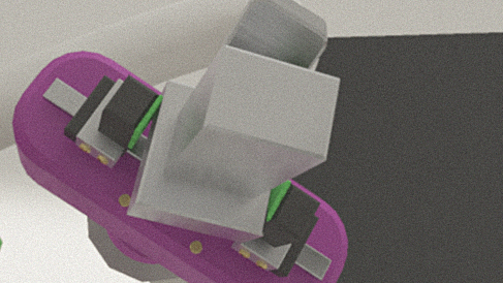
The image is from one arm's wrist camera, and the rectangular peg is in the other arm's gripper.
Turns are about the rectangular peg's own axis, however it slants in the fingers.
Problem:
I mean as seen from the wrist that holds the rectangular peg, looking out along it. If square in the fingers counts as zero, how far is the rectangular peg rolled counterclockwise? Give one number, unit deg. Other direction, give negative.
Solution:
-19
